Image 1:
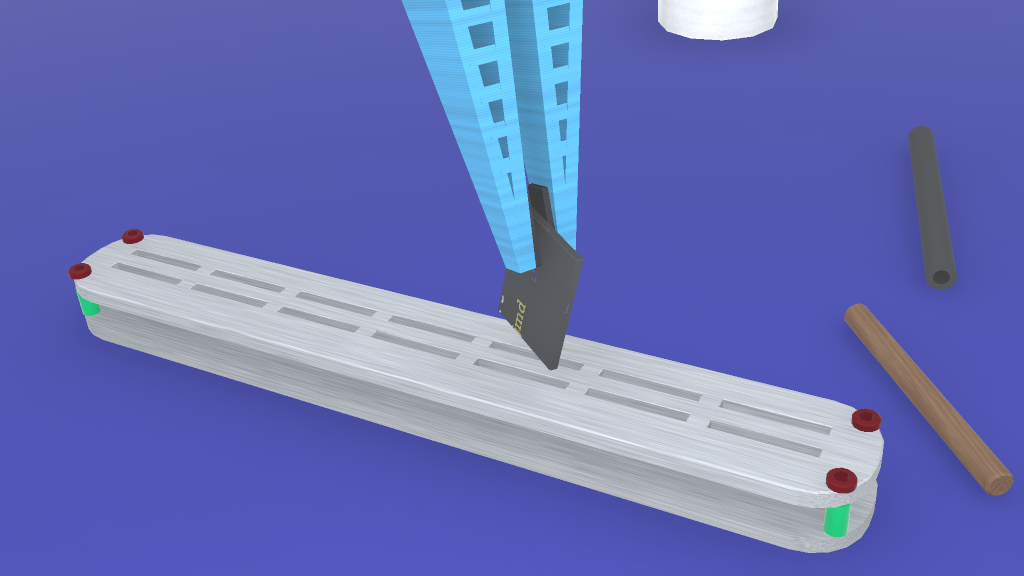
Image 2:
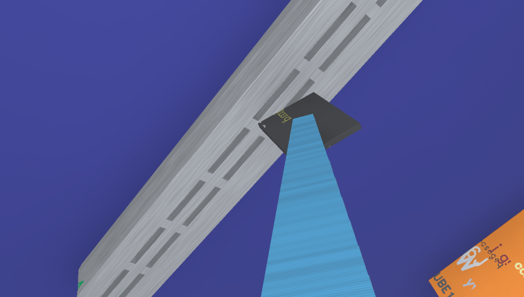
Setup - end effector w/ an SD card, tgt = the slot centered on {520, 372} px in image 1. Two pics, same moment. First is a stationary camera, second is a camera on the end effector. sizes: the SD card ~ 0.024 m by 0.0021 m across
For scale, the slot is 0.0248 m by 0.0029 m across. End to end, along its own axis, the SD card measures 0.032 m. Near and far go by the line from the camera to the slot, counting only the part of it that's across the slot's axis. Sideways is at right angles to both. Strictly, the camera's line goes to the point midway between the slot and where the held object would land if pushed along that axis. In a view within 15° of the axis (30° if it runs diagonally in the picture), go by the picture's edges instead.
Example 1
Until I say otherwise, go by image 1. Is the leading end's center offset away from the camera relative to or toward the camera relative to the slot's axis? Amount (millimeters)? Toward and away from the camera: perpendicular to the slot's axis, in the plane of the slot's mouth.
away, 4.3 mm
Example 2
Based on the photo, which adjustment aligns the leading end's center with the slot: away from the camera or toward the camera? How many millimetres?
toward, 4.3 mm
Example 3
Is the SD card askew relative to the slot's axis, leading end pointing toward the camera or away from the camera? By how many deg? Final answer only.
away, 4.6°
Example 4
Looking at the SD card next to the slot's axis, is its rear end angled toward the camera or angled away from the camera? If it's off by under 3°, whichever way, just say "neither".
toward
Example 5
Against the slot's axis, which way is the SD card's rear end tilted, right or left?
right
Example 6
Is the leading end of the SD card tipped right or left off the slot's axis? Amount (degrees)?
left, 12.3°
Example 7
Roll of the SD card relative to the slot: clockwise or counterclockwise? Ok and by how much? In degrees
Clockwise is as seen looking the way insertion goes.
clockwise, 31.0°
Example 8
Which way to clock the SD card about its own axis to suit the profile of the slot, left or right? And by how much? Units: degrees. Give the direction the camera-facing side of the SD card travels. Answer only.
right, 31.0°
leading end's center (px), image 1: [526, 339]
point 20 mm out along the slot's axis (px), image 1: [516, 302]
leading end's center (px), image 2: [286, 109]
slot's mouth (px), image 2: [291, 105]
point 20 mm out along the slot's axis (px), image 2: [308, 135]
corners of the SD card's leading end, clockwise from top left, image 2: [257, 123], [313, 91], [315, 96], [259, 127]
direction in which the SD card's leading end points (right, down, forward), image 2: [-0.36, -0.41, 0.84]
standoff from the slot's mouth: 6.6 mm
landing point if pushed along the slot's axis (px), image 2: [281, 100]
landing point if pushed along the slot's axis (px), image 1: [528, 361]
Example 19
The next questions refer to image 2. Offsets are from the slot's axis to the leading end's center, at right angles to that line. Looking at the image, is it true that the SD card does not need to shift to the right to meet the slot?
No
